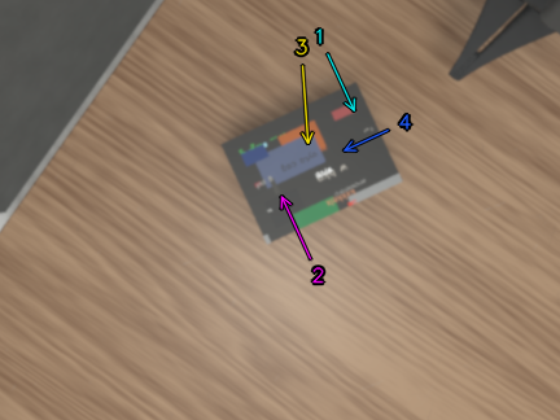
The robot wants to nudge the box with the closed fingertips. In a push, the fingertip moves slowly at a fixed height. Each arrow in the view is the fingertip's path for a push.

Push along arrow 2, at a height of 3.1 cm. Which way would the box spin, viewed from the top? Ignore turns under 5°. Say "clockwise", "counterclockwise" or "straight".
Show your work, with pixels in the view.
The push goes from (310, 258) to (281, 197).
In the view, it goes mostly up.
The center of mass is at (309, 164).
The push's line passes left of the center of mass.
Pushing up, left of the center of mass, turns it clockwise.
Answer: clockwise
